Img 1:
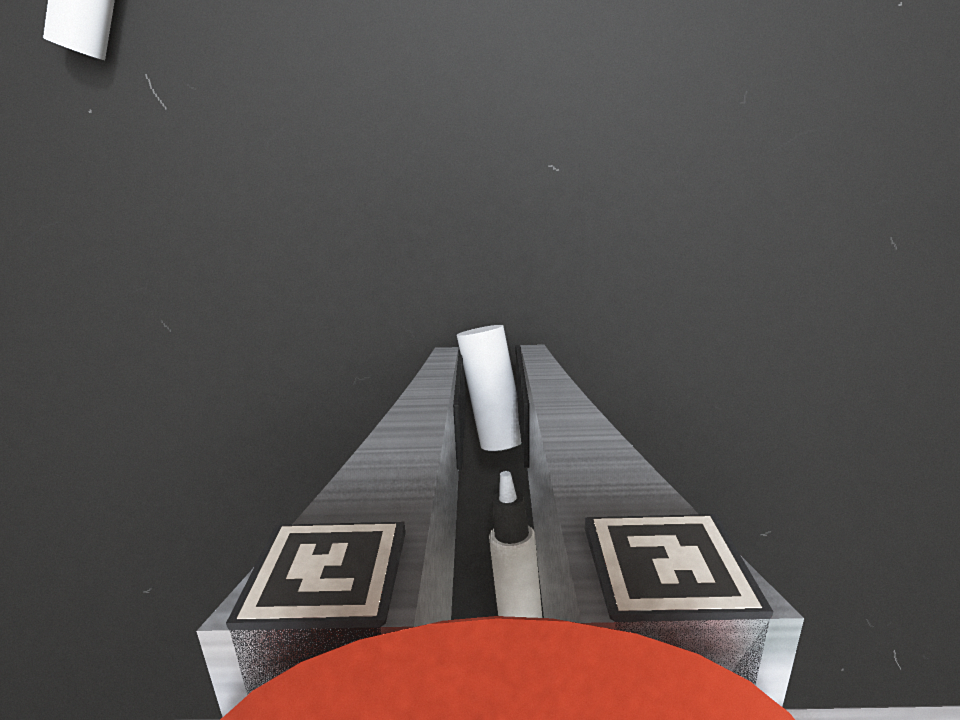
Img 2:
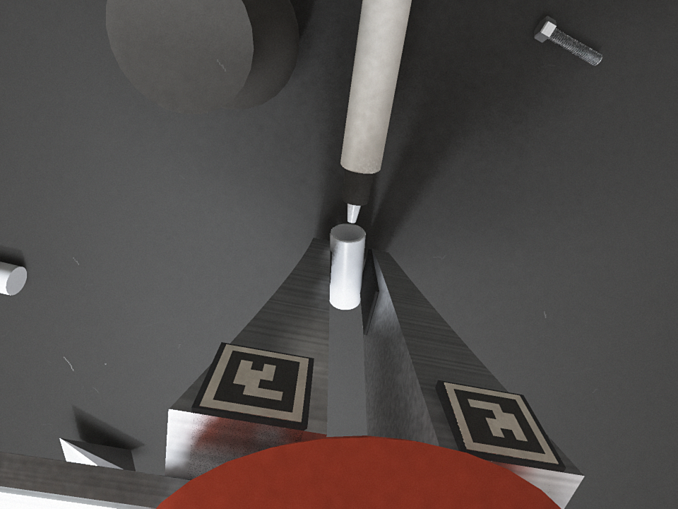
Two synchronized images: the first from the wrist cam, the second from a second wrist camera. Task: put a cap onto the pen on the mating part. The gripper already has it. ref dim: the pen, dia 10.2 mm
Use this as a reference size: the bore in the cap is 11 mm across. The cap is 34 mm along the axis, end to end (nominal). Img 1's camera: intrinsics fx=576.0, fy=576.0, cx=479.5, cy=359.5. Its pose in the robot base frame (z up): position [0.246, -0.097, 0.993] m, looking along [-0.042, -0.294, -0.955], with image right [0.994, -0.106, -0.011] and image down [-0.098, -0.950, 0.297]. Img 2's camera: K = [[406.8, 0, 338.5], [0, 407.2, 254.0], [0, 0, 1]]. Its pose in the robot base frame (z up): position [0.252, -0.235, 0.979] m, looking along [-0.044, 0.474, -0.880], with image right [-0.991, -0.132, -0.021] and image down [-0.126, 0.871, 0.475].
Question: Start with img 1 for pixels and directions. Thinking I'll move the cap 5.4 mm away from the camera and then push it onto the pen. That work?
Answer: Not yet. That move goes the wrong way. Swing the cap's tail end 6 degrees right and 8 degrees toward the camera, pivoting on its leading end. Move the cap 5.4 mm toward the camera. Then slide it straight on.
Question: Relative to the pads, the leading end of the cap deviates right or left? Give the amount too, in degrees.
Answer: Right, 10 degrees
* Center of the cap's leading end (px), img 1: (503, 442)
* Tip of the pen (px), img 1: (505, 473)
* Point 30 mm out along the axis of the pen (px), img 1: (495, 374)
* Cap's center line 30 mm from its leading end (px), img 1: (482, 342)
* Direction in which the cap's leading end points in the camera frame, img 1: [0.20, 0.97, 0.16]
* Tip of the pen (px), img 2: (351, 221)
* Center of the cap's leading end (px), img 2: (348, 232)
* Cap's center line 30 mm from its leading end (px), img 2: (345, 292)
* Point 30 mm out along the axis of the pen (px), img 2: (340, 290)
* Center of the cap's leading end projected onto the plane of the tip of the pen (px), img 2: (350, 215)
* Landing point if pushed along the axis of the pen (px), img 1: (505, 464)
